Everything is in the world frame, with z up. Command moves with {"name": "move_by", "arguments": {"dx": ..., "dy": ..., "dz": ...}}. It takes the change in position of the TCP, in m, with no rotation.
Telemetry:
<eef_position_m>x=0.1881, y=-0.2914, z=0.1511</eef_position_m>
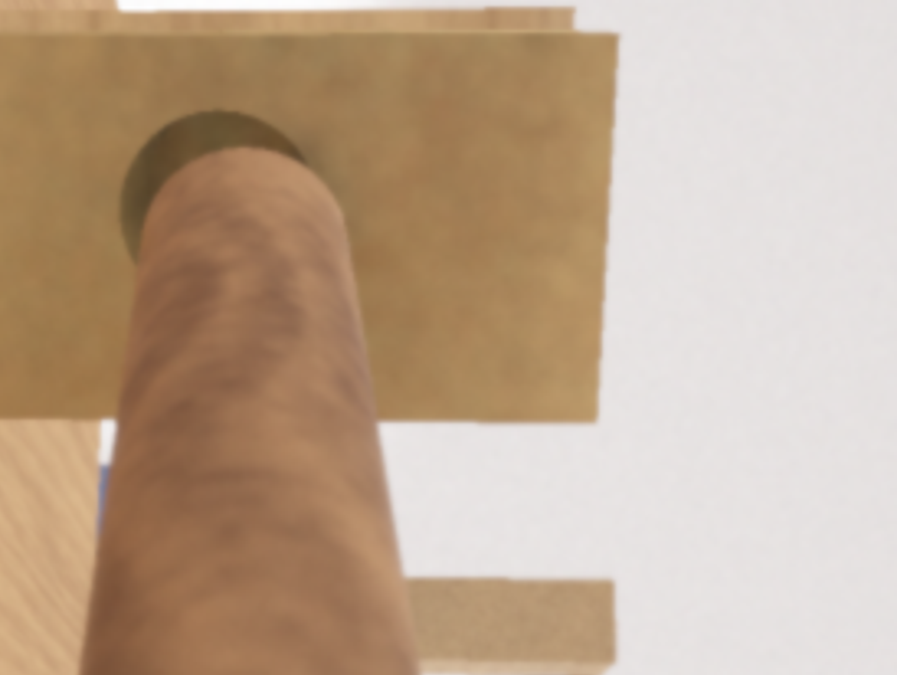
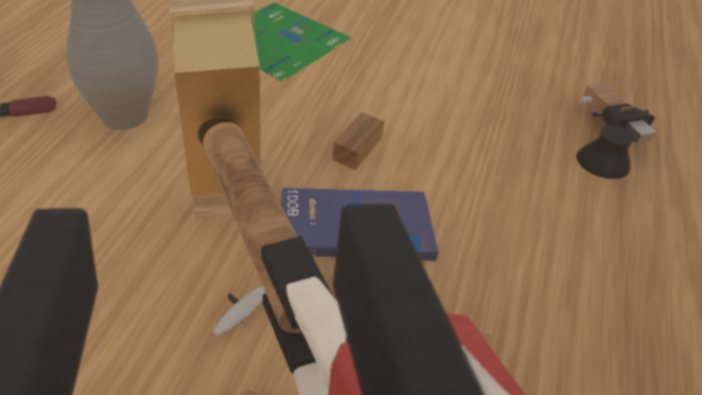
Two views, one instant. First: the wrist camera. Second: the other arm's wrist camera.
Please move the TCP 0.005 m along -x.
{"name": "move_by", "arguments": {"dx": -0.0050, "dy": 0.0000, "dz": 0.0000}}
